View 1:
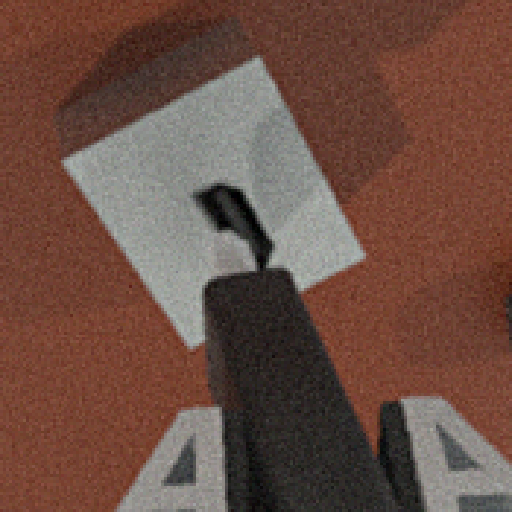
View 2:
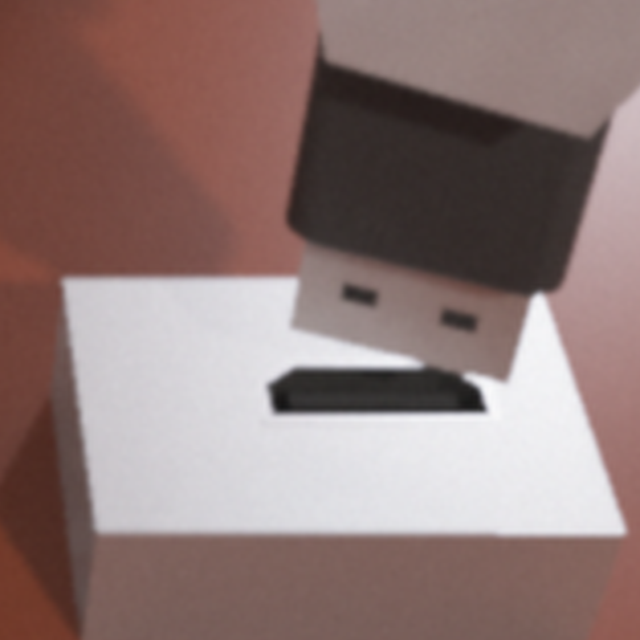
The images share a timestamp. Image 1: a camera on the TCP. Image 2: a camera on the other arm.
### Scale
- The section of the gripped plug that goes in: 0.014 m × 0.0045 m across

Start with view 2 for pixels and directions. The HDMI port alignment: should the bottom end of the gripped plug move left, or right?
left
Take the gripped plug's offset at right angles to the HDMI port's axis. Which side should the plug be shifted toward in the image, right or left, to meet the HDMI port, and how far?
Left, 1.0 mm
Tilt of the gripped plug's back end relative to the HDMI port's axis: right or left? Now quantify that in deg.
0 degrees
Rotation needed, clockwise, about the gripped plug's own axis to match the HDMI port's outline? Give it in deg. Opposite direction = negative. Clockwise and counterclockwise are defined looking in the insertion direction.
-22
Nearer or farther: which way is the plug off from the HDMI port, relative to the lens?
Nearer
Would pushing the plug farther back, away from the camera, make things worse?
No
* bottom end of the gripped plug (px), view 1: (228, 279)
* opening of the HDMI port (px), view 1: (239, 227)
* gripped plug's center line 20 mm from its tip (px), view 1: (275, 399)
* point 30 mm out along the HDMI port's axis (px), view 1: (313, 399)
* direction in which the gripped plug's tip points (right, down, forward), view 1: [-0.22, -0.48, 0.85]
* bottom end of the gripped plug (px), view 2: (404, 338)
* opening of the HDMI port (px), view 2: (375, 390)
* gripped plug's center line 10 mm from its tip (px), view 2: (434, 213)
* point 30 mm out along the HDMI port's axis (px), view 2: (465, 9)
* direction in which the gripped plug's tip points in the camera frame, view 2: [-0.01, 0.72, 0.69]
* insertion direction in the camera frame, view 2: [-0.01, 0.72, 0.69]
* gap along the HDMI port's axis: 7.7 mm
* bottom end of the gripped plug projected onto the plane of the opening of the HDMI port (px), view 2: (382, 427)
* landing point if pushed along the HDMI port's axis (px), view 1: (213, 240)
